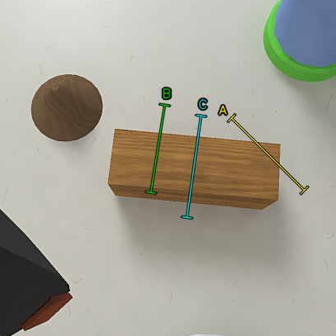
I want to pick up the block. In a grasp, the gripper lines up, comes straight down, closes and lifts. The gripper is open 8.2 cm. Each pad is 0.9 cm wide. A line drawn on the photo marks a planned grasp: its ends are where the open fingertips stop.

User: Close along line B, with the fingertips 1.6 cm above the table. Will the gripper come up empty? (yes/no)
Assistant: yes
